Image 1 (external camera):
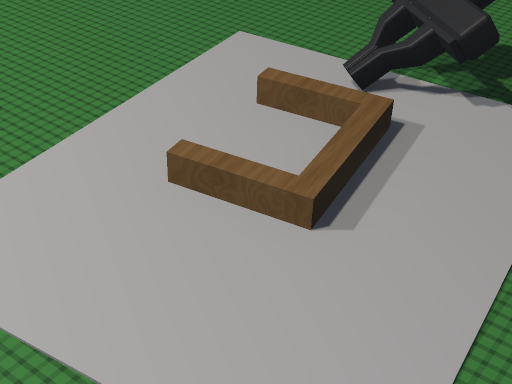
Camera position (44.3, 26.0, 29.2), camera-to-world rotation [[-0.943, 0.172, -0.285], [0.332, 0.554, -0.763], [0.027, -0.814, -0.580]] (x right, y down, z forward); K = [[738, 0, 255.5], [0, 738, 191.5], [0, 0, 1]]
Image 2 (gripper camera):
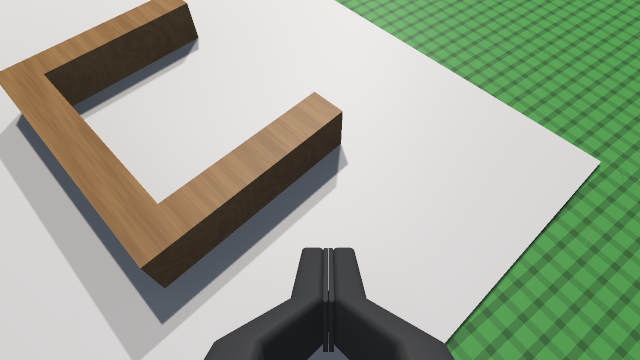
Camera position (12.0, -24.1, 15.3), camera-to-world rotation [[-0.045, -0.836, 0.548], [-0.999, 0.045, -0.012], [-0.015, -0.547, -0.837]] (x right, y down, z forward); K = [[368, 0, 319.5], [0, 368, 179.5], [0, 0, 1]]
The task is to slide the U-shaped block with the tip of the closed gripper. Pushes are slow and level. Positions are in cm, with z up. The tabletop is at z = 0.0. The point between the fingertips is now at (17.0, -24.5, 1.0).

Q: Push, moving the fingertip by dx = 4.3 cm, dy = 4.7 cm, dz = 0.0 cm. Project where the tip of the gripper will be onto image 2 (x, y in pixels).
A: (221, 185)

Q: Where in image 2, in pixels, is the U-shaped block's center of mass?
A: (142, 125)

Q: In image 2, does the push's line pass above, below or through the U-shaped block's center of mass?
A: Through it

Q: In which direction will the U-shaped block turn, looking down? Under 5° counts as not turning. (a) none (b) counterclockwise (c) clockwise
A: a

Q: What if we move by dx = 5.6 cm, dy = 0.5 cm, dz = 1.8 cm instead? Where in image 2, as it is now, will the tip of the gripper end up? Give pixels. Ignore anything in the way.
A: (309, 135)

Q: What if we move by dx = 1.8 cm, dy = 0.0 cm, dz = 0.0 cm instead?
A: (325, 230)

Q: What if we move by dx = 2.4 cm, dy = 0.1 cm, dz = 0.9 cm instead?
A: (321, 206)
